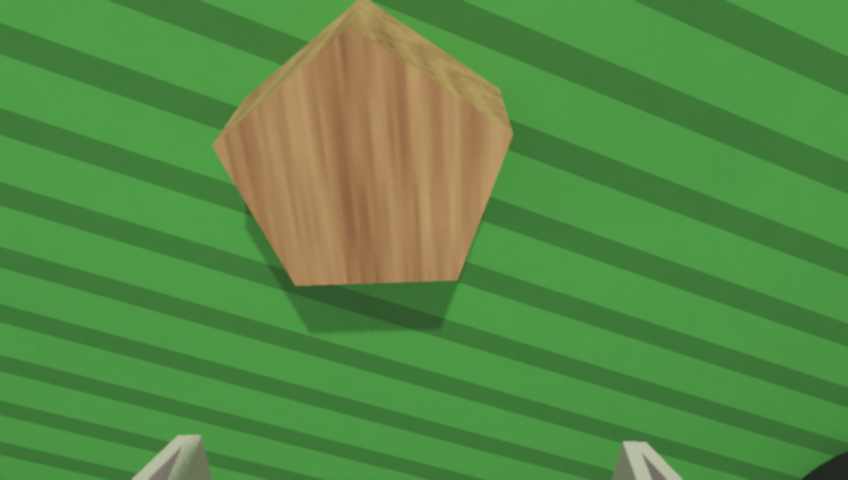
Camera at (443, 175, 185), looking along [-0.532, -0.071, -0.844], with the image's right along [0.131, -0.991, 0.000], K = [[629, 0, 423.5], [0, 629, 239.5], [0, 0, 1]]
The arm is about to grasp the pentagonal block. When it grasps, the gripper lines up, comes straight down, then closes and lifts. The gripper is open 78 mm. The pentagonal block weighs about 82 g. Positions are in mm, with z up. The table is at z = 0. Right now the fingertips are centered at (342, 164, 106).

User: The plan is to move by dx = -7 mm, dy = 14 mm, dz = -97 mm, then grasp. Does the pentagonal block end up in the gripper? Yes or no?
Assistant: Yes

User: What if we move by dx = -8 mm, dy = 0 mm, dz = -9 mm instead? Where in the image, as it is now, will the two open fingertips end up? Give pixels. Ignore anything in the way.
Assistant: (222, 454) and (592, 459)
